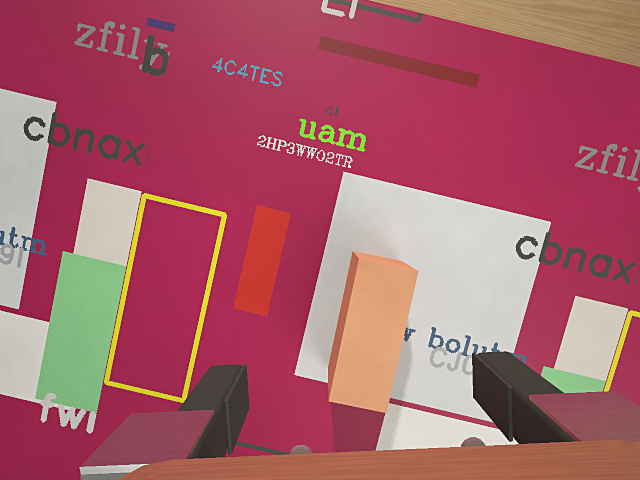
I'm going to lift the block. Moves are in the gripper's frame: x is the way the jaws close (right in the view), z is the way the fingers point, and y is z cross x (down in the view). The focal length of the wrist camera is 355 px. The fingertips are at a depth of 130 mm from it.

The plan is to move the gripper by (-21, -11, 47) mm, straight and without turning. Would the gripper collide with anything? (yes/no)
yes

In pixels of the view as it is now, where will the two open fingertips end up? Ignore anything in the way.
(224, 322) and (388, 313)

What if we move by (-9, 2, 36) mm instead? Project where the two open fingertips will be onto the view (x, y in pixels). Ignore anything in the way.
(245, 354) and (420, 345)

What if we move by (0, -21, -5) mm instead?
(241, 334) and (476, 322)

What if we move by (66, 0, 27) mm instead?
(409, 349) and (597, 340)

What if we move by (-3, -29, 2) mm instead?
(236, 306) and (460, 295)

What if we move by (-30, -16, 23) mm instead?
(186, 327) and (377, 318)

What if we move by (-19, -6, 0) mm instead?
(194, 371) and (418, 361)

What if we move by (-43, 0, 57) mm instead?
(190, 338) and (344, 330)

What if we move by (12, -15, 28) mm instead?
(285, 322) and (472, 313)
